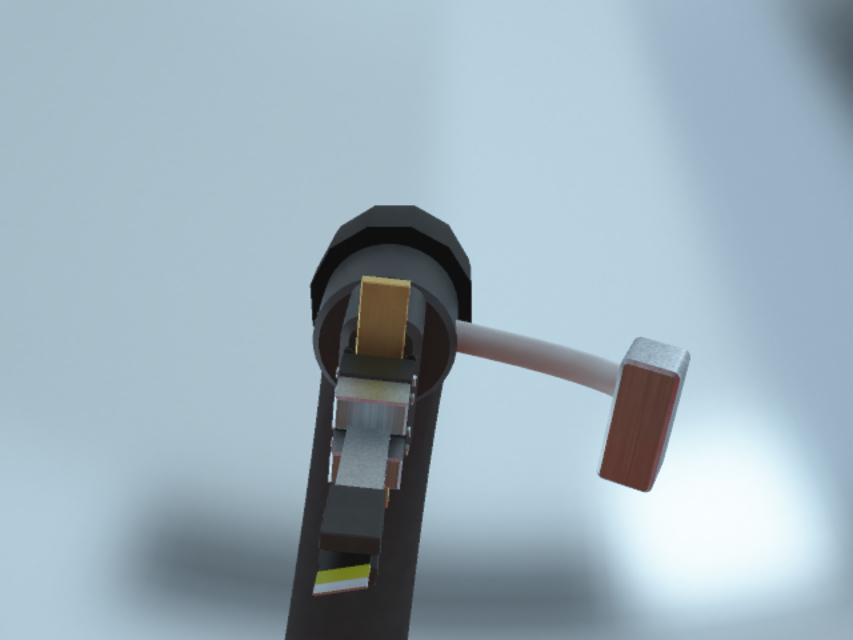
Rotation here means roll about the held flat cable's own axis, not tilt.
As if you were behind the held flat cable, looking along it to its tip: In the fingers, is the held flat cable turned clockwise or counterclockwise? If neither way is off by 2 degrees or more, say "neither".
Clockwise
